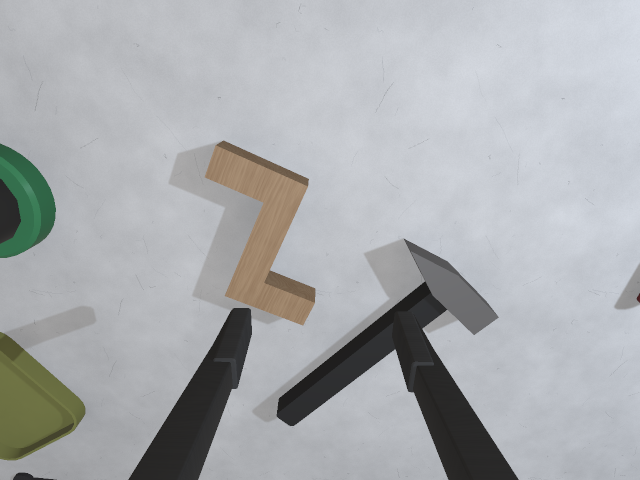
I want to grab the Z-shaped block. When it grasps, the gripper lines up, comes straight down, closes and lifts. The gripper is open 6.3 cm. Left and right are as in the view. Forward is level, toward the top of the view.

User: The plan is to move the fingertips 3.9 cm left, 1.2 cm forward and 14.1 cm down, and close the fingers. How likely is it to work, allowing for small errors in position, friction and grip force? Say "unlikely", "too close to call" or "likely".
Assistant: likely

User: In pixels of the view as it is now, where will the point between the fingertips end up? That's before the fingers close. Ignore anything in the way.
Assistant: (271, 203)

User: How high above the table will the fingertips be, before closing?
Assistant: 0.5 cm

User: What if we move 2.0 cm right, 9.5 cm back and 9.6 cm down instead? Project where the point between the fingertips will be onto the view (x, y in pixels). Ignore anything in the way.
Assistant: (346, 351)

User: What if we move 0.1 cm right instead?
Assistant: (325, 322)
